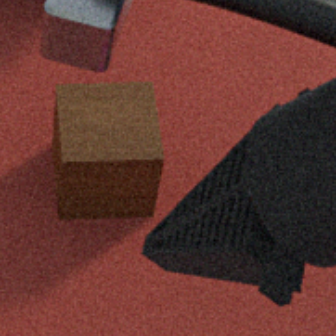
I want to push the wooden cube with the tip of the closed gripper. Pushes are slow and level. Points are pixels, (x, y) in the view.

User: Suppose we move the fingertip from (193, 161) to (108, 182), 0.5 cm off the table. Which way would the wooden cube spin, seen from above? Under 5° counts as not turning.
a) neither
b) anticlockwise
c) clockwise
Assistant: c
